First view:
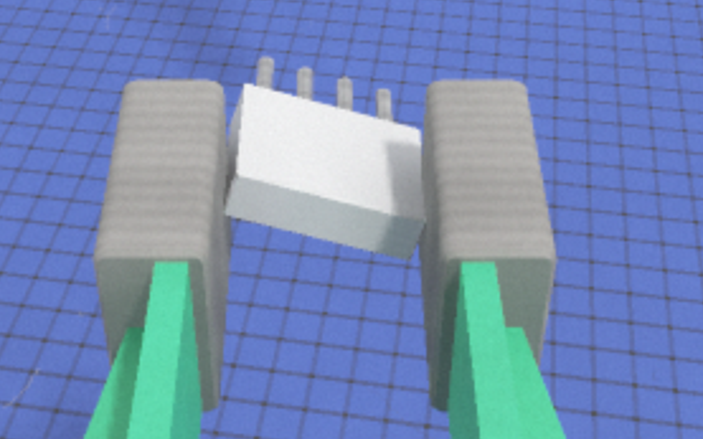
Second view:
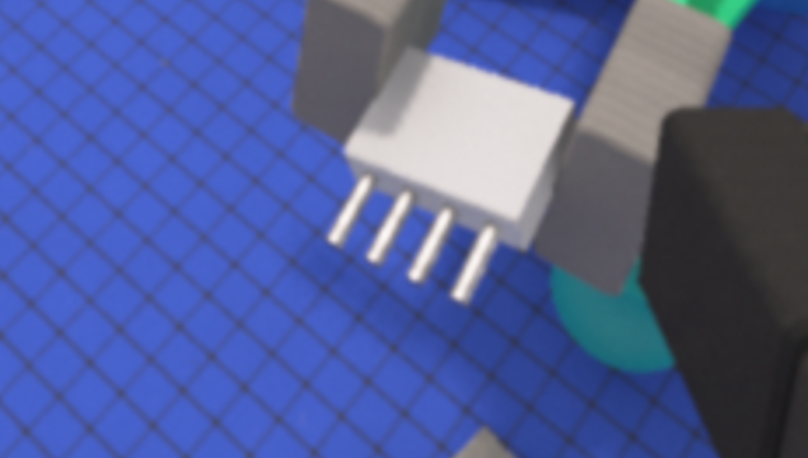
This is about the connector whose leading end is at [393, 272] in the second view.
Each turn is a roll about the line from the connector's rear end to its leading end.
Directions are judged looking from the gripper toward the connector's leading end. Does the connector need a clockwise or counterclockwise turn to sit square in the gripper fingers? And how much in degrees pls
Counterclockwise, 18 deg

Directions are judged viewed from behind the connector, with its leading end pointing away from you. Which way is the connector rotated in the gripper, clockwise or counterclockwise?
Clockwise

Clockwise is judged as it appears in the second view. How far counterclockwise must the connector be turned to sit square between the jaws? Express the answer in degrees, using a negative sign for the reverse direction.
-18

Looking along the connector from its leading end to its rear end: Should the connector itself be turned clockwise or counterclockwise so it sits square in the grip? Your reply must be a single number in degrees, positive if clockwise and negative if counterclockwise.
18
